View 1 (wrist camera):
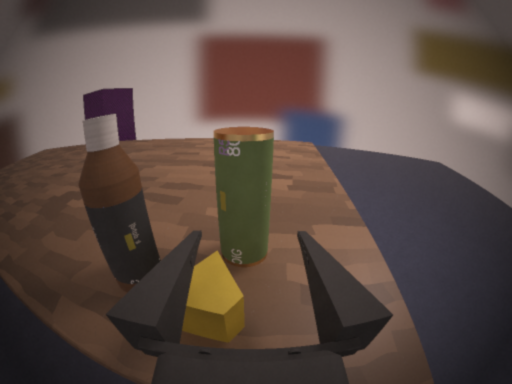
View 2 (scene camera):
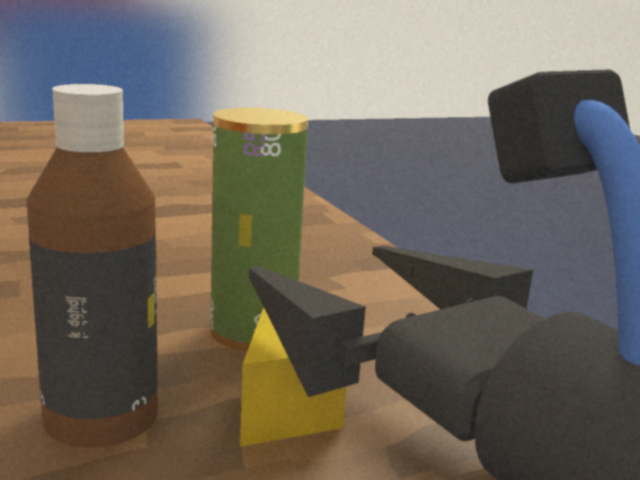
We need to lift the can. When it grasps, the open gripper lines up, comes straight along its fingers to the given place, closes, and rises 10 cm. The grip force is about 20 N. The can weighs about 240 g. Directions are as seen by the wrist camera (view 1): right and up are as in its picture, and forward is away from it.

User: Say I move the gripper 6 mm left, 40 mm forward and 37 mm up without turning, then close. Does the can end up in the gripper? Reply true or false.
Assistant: true

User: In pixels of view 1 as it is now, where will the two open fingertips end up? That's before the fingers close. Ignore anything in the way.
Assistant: (205, 185) and (283, 186)

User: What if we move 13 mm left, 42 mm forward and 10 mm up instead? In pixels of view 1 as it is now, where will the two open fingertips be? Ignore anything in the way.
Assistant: (199, 213) and (275, 214)

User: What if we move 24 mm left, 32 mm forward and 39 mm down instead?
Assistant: (187, 265) and (263, 268)

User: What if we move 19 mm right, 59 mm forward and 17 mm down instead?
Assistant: (234, 238) and (303, 237)

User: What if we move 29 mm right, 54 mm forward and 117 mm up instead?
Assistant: (245, 108) and (312, 111)

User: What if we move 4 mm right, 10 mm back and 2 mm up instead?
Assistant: (203, 232) and (305, 232)

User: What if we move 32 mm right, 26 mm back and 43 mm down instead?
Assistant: (243, 303) and (344, 296)

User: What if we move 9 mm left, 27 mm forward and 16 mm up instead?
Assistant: (198, 208) and (281, 209)

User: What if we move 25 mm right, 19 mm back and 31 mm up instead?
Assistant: (232, 191) and (338, 192)
